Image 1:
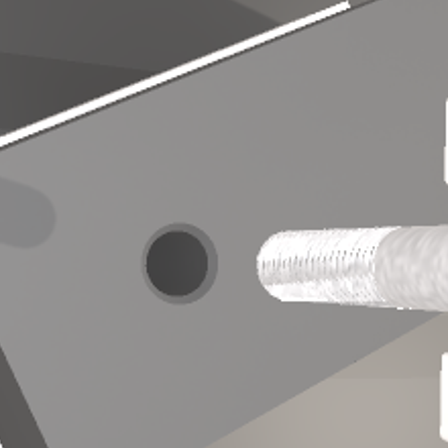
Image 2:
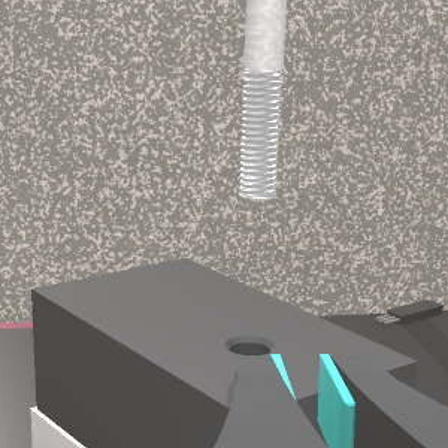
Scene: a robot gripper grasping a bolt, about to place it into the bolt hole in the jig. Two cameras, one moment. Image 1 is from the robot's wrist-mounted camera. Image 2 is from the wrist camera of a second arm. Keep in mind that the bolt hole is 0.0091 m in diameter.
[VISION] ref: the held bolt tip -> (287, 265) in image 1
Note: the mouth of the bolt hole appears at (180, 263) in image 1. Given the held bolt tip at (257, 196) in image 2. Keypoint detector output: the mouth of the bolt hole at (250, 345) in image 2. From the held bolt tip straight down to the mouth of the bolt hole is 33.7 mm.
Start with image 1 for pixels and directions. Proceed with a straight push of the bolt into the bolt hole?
Yes. It's lined up and straight, so slide it straight in.
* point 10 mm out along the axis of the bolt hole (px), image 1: (208, 264)
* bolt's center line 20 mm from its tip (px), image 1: (378, 267)
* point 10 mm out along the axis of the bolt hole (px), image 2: (252, 303)
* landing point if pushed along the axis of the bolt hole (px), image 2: (250, 346)
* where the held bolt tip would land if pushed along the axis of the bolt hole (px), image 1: (177, 263)

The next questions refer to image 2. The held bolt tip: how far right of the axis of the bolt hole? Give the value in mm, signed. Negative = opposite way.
0
